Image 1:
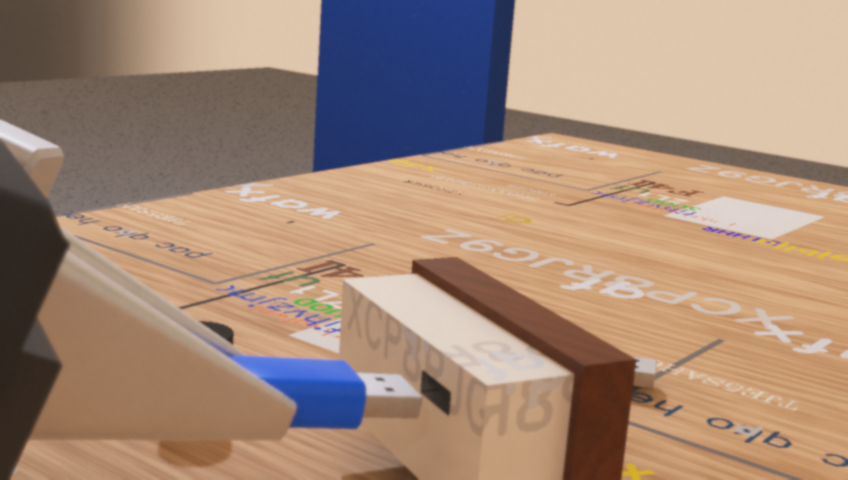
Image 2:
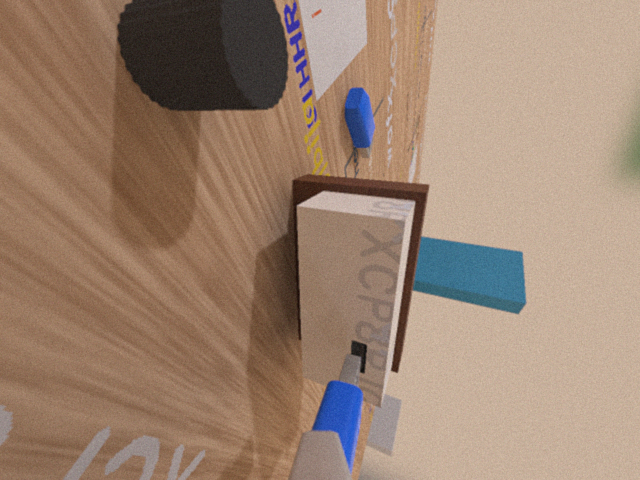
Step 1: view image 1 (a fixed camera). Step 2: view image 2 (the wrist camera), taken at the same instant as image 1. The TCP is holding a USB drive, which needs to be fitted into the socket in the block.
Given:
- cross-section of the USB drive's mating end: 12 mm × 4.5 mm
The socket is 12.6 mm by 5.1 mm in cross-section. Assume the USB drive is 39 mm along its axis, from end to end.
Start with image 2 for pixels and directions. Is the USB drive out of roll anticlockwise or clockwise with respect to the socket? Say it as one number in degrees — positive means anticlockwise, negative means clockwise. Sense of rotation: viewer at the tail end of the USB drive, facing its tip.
0
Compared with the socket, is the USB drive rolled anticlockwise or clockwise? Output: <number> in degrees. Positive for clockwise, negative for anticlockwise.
0
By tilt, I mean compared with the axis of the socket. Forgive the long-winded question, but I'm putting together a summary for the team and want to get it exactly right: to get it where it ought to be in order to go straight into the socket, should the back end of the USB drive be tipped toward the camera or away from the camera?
Away
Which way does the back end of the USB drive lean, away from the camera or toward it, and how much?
Toward the camera, 6 degrees.
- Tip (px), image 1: (409, 396)
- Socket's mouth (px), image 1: (435, 392)
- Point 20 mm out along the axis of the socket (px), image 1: (341, 404)
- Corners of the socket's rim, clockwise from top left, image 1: (421, 368), (451, 392), (449, 417), (420, 392)
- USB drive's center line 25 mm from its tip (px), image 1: (286, 391)
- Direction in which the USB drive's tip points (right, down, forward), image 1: [0.91, 0.09, 0.41]
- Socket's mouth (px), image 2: (358, 357)
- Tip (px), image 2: (352, 370)
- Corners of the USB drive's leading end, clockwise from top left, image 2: (346, 353), (361, 356), (358, 387), (344, 384)
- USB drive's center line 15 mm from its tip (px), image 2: (341, 413)
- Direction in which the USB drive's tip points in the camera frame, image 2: [0.29, -0.31, 0.91]
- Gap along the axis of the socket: 5.7 mm
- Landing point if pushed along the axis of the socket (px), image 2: (357, 357)
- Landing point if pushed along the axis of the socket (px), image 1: (435, 393)
